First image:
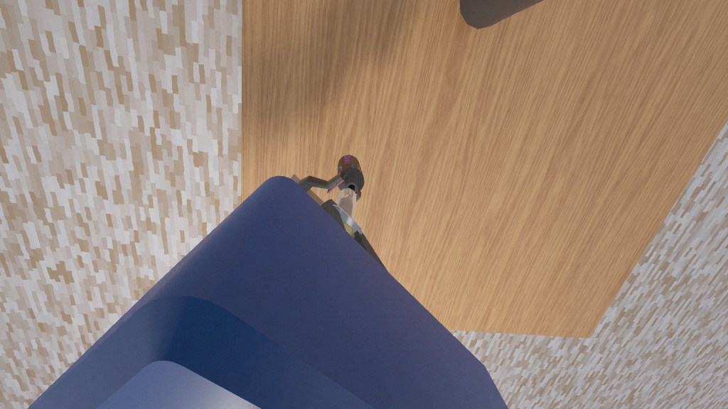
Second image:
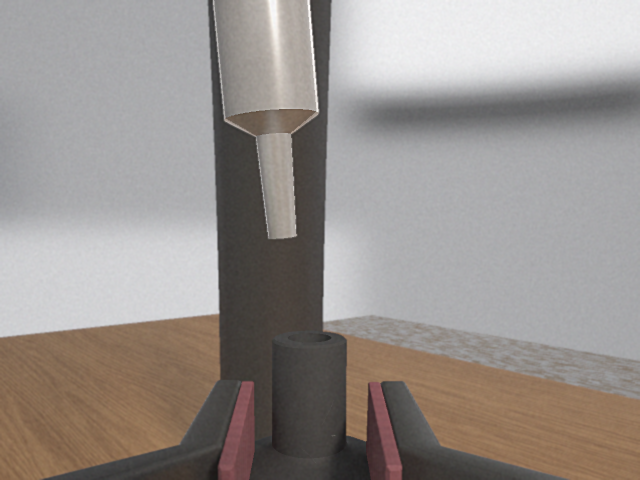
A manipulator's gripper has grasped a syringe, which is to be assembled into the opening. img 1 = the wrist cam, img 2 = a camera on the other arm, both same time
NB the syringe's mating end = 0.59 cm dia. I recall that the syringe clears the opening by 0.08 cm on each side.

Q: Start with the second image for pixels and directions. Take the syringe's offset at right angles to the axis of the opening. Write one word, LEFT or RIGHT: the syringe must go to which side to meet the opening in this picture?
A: RIGHT

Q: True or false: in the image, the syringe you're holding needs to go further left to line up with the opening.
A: False

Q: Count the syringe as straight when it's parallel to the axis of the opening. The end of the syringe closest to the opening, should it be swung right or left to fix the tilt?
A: It should be swung left.

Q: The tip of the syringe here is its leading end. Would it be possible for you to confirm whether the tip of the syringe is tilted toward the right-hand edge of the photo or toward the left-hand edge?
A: It is tilted toward the right-hand edge.

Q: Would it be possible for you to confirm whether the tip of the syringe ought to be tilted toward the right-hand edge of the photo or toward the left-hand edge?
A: It ought to be tilted toward the left-hand edge.

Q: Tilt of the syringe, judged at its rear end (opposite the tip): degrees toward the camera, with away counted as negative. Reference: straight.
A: 3°

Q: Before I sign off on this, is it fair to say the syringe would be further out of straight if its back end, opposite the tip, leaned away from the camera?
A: No
